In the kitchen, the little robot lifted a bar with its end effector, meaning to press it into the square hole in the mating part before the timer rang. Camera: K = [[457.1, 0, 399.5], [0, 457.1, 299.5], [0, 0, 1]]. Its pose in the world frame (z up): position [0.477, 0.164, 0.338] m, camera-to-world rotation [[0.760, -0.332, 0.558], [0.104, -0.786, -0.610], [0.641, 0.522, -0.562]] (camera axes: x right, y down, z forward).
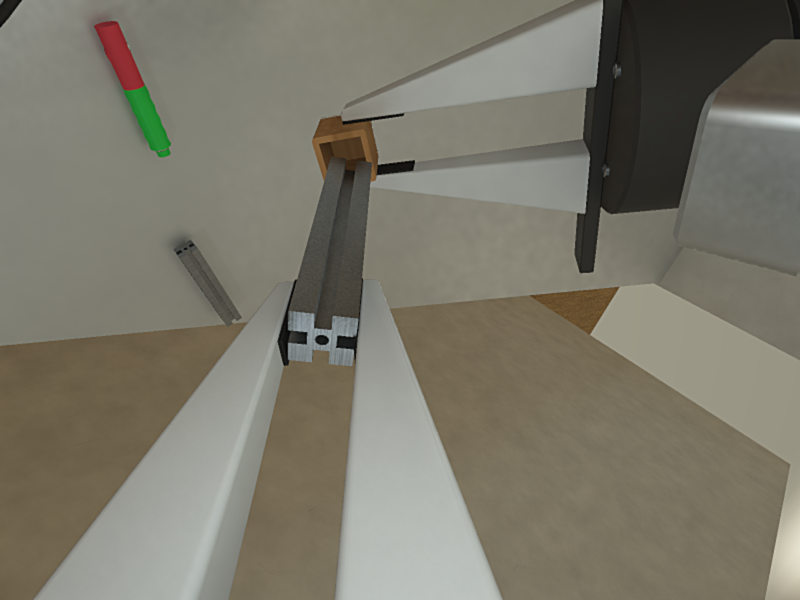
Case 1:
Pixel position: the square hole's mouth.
(344, 160)
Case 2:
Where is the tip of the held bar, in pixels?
(349, 178)
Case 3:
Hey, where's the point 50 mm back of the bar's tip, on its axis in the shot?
(337, 249)
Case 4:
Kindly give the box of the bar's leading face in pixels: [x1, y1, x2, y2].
[328, 156, 372, 199]
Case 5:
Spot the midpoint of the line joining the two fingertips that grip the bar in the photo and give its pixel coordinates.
(330, 290)
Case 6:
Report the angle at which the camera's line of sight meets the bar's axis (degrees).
24 degrees
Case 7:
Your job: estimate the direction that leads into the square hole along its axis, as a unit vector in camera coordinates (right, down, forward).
[0.00, -0.64, 0.77]
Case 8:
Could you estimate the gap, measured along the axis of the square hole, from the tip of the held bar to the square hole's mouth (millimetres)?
7 mm
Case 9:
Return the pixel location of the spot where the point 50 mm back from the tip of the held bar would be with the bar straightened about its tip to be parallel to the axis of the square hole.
(335, 253)
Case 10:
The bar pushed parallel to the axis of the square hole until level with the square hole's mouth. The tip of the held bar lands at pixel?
(351, 170)
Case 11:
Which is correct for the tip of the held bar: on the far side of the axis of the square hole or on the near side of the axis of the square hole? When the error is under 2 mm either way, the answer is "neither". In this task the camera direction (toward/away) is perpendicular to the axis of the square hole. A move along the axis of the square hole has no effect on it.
far side
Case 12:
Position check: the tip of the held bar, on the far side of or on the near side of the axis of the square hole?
far side
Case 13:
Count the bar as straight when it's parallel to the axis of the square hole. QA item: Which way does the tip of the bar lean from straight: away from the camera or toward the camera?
The tip leans 2° away from the camera.
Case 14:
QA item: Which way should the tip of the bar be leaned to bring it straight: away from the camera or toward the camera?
The tip should be leaned 2° toward the camera.
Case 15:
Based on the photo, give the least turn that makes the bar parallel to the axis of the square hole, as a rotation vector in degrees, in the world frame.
[1, -1, 1]
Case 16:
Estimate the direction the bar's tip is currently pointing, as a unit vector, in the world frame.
[0.63, 0.01, -0.77]
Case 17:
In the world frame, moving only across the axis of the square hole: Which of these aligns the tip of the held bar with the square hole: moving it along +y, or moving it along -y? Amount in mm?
+y, 4 mm
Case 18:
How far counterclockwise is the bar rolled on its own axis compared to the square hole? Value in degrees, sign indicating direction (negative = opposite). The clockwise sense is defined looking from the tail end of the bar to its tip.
-19
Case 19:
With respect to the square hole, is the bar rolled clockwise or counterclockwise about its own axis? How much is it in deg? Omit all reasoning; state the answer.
clockwise, 19 degrees
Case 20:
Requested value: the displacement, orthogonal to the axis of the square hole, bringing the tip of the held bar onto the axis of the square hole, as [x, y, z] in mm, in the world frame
[-2.1, 3.8, -1.6]
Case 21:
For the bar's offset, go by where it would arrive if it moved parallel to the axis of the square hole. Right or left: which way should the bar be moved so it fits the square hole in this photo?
left
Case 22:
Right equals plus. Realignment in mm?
-3 mm
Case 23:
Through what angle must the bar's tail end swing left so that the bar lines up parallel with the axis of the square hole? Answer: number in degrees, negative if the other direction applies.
0
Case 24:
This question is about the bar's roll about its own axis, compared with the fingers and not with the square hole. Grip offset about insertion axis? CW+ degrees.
+10°
